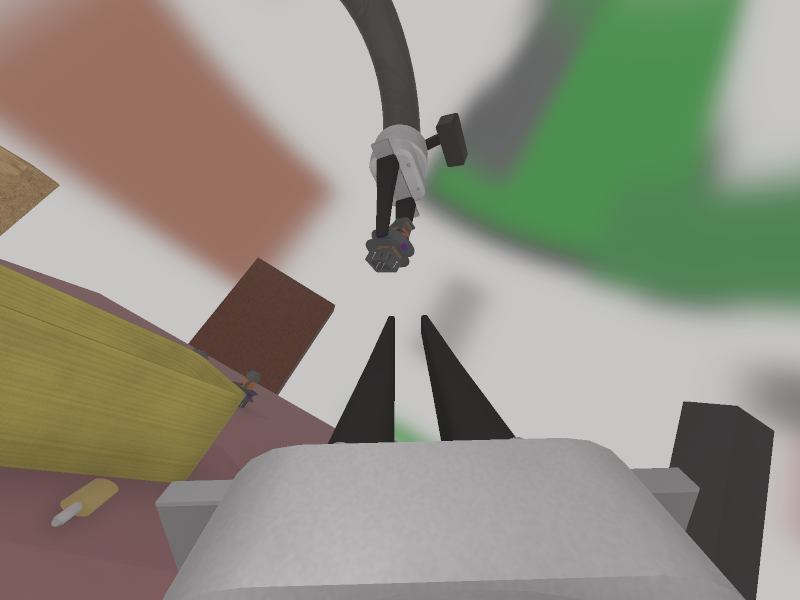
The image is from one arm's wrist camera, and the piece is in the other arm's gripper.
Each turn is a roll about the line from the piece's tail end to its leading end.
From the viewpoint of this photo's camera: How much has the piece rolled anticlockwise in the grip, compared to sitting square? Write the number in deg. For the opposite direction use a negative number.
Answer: 10
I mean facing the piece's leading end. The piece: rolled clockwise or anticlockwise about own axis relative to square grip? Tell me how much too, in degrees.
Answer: anticlockwise, 10 degrees
